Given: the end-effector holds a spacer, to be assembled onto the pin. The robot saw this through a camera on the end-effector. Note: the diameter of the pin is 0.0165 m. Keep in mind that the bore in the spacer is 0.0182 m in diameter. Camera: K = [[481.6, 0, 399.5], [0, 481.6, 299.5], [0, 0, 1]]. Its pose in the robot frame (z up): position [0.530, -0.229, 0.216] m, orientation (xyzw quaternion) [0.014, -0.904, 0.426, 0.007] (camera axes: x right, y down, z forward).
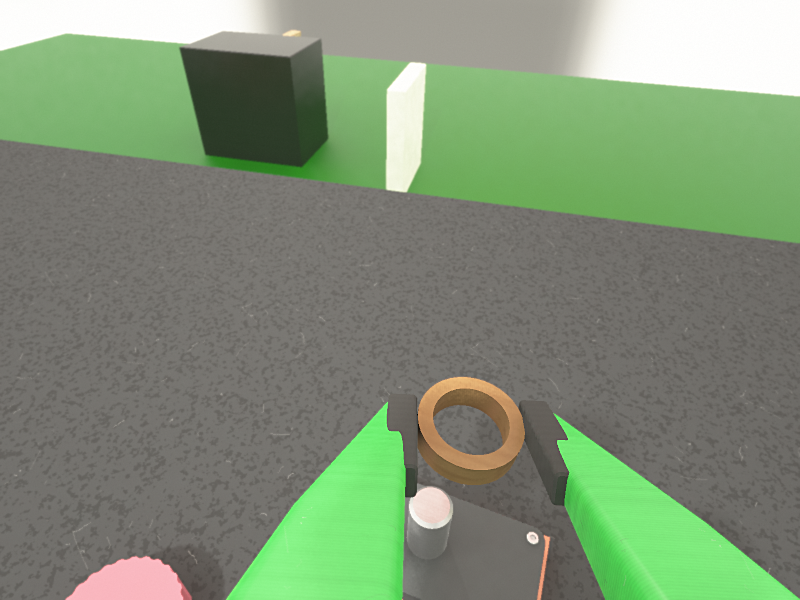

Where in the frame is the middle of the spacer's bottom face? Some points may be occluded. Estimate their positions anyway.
[465, 436]
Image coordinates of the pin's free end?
[431, 504]
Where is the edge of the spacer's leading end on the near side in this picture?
[459, 483]
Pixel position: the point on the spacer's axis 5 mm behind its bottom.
[469, 424]
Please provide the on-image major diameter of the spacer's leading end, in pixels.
106
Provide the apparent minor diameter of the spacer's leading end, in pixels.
87
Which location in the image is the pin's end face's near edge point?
[428, 522]
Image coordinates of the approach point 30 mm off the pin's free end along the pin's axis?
[437, 459]
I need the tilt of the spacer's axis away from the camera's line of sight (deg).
34
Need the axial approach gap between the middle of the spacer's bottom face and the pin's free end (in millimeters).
72
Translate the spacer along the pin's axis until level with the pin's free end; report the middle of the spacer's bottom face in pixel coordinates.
[441, 561]
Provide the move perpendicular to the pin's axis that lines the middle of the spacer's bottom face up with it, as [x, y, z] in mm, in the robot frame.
[3.0, -20.0, 0.0]
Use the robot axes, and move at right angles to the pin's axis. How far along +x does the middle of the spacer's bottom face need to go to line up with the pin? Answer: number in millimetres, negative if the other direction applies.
3
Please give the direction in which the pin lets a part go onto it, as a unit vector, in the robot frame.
[0.00, 0.00, -1.00]
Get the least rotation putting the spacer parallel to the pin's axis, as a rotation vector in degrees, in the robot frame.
[3, 4, 0]
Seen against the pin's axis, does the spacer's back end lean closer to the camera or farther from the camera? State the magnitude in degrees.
2° closer
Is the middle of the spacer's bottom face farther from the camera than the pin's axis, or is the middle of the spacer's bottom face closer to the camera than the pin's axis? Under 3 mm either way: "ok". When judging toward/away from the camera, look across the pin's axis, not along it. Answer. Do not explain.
Closer
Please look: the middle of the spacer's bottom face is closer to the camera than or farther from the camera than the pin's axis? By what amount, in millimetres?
19 mm closer
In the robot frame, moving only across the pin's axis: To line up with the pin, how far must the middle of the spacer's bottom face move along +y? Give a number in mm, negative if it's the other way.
-20
